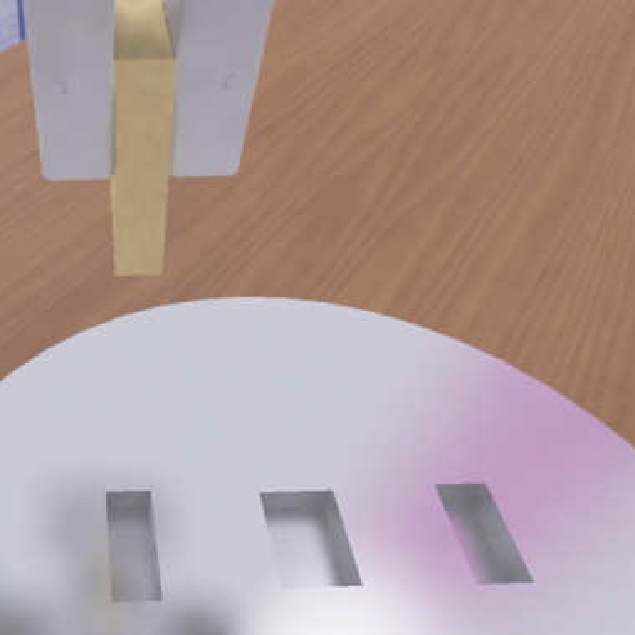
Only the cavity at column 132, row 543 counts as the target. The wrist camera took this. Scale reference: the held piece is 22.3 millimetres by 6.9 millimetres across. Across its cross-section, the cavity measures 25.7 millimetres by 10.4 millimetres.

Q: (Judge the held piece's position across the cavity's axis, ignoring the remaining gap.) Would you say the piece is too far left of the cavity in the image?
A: Yes

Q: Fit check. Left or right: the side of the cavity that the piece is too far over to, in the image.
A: Left

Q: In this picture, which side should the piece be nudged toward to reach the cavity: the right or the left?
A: It should be nudged toward the right.

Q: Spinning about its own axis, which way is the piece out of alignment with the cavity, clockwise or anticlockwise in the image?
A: It's out clockwise.

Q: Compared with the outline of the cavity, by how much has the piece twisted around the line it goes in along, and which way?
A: Clockwise, 2°.

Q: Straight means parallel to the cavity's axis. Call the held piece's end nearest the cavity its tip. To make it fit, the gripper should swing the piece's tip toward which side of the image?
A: Left

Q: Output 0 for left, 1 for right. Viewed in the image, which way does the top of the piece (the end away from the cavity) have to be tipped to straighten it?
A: 1

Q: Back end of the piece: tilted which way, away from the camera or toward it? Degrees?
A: Away from the camera, 2°

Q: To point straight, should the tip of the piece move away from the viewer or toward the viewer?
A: away

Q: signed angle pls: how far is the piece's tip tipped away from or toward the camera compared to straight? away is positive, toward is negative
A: -2°

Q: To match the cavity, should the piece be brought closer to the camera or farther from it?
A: Closer
